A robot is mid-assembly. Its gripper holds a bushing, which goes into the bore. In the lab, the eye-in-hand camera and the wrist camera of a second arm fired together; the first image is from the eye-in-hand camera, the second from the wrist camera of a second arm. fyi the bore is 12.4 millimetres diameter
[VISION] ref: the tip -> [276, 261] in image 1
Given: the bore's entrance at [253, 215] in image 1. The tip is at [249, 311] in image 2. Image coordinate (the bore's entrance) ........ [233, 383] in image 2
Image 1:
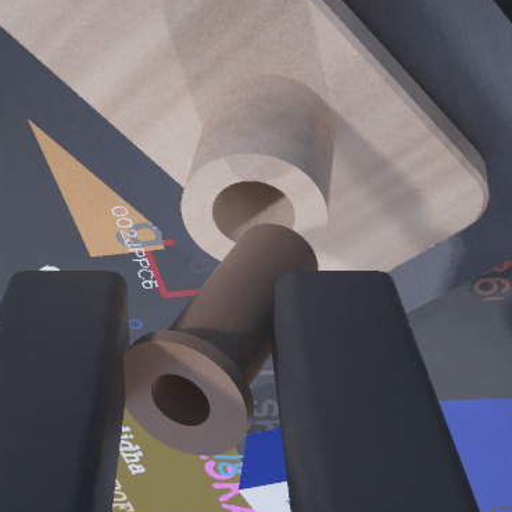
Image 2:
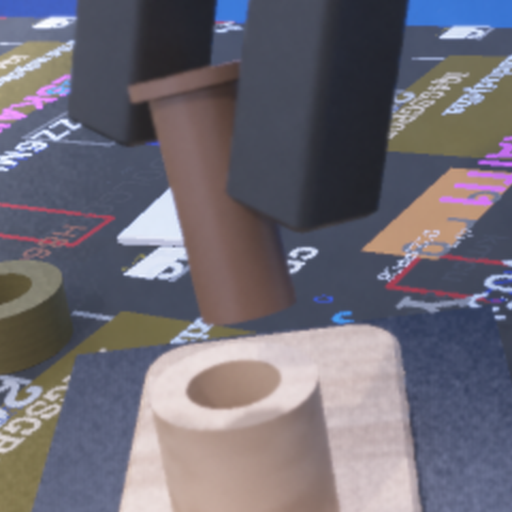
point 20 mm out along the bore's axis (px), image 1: [235, 308]
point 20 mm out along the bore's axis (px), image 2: [207, 242]
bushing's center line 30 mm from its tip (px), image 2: [192, 76]
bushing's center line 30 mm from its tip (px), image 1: [182, 397]
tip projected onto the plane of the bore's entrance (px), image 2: [263, 390]

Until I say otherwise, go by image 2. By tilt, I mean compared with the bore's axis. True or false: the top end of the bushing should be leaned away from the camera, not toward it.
False

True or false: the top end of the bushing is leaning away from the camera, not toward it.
True

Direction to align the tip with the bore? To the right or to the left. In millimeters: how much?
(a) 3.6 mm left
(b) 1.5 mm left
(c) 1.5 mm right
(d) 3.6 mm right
a

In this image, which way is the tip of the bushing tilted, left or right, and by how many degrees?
Right, 4 degrees

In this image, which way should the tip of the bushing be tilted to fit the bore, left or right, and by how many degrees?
Left, 4 degrees
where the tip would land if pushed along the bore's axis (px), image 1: [284, 212]
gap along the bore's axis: 11.1 mm
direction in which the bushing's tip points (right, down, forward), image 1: [0.42, -0.53, 0.74]

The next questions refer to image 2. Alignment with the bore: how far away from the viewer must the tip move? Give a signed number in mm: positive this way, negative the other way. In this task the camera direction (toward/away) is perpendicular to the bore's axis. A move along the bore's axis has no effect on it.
2.9

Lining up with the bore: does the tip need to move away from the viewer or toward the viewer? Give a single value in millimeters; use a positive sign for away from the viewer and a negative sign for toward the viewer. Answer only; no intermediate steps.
2.9

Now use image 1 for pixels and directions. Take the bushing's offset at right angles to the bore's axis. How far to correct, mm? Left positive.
4.4 mm

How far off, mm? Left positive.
-4.4 mm
